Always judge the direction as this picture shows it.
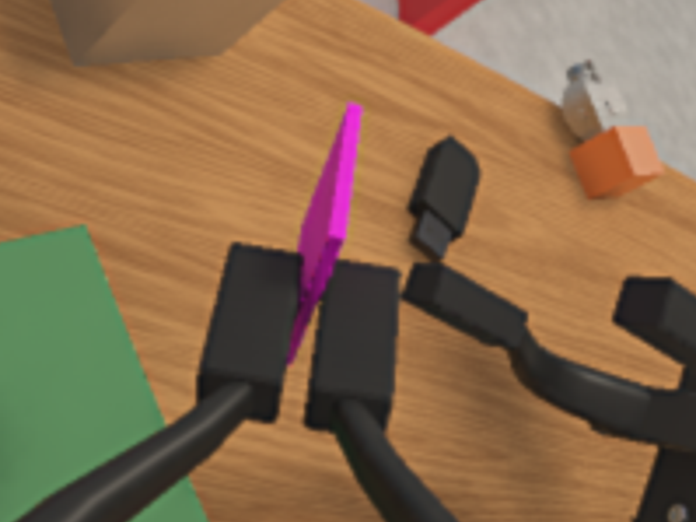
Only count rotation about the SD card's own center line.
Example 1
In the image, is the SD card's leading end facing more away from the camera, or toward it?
away
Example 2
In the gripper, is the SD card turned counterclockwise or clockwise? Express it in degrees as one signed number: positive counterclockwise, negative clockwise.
-10
